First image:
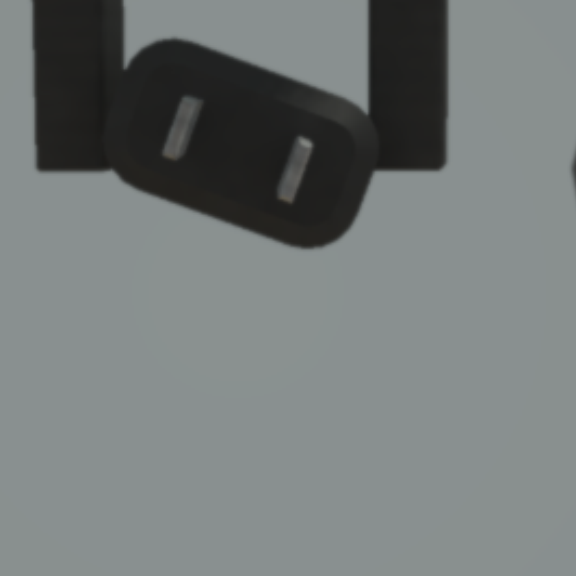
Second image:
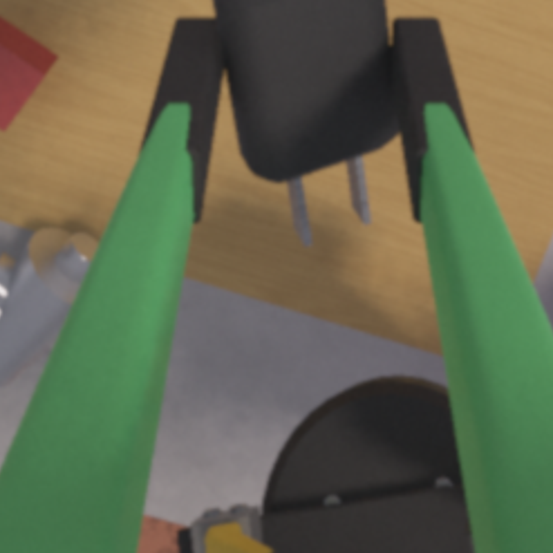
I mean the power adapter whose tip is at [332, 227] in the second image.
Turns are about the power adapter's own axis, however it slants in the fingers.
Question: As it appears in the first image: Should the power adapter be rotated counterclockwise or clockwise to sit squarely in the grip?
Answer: Counterclockwise
